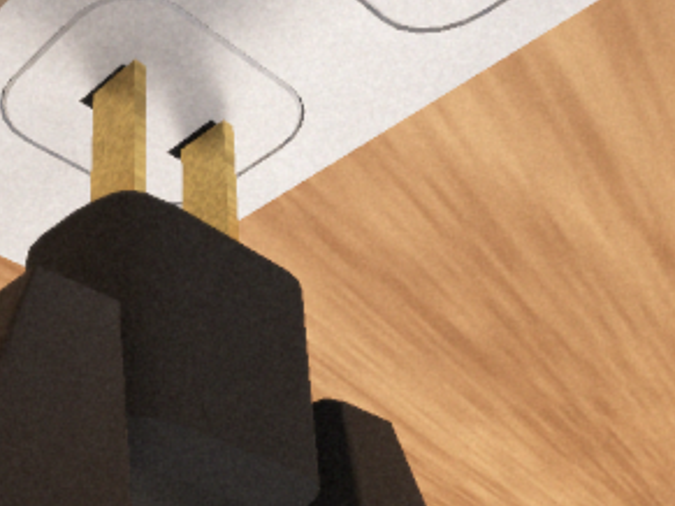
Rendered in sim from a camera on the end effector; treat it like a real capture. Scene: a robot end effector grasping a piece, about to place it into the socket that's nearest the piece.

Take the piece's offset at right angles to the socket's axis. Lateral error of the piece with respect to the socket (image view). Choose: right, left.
Right

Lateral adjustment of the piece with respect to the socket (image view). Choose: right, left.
Left

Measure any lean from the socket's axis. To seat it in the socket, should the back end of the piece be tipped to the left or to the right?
right

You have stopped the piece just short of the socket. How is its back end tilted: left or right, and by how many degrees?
Left, 2°

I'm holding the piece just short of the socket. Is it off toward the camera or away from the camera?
It's off toward the camera.

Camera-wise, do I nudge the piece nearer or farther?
farther

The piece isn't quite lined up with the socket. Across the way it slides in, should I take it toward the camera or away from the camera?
away
